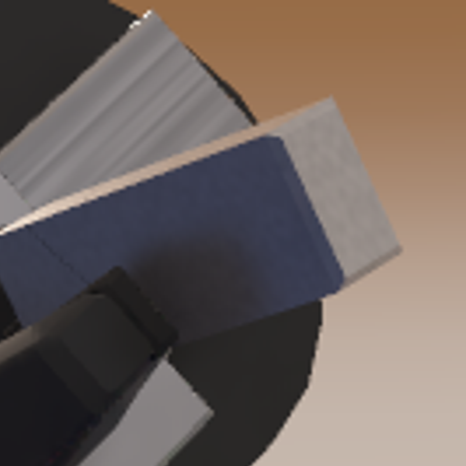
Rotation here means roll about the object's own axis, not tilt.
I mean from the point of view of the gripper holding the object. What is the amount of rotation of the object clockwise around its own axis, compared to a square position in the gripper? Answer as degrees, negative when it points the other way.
-11.8

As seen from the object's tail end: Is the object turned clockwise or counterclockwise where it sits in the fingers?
Counterclockwise

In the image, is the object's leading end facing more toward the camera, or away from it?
Toward
